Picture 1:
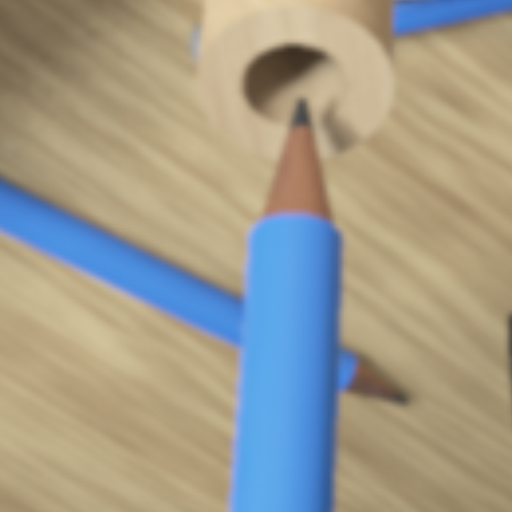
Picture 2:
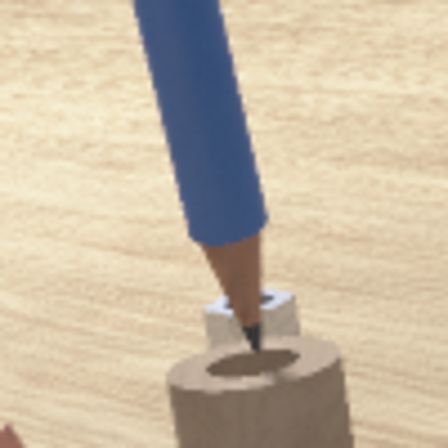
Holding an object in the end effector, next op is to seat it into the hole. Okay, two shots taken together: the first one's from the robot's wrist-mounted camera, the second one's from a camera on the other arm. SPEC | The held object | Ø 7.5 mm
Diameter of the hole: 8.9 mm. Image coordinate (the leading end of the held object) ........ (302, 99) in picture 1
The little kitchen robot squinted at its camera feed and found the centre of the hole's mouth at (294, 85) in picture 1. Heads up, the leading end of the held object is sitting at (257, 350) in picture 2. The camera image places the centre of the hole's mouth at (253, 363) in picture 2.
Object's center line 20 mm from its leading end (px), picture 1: (292, 312)
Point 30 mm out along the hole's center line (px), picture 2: (203, 48)
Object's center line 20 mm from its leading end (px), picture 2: (213, 161)
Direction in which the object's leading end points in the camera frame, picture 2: [0.24, 0.84, 0.48]
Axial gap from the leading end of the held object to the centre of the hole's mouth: 0.001 m
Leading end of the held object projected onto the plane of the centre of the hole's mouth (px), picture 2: (259, 363)
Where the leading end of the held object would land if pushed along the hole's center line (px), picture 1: (302, 90)

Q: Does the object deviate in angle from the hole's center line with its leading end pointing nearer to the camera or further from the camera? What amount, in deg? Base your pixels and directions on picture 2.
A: 15° further

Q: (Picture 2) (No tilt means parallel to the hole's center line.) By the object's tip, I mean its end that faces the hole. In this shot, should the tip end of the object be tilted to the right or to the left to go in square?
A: It should be tilted to the left.

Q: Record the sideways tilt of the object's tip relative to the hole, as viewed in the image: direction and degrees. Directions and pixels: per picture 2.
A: Right, 4°
